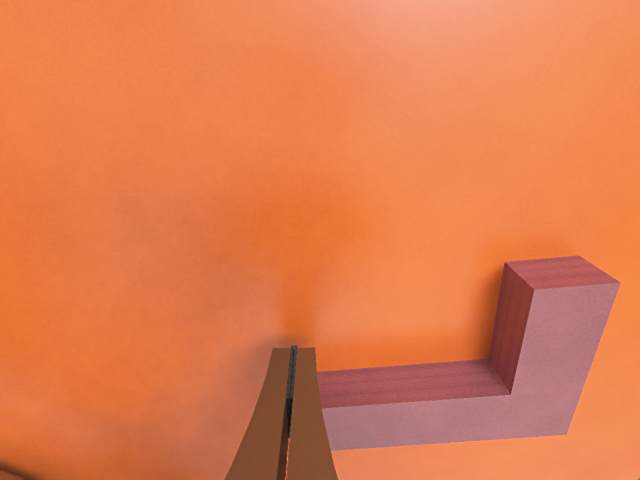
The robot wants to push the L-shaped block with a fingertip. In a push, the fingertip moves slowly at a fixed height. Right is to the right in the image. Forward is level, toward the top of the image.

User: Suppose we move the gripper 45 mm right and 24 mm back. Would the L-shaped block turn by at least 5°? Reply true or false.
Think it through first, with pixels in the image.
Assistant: The push goes from [295, 364] to [416, 410].
In the image, it goes mostly right.
The center of mass is at [462, 381].
The push's line passes below the center of mass.
Pushing right, below the center of mass, turns it counterclockwise.
Answer: true
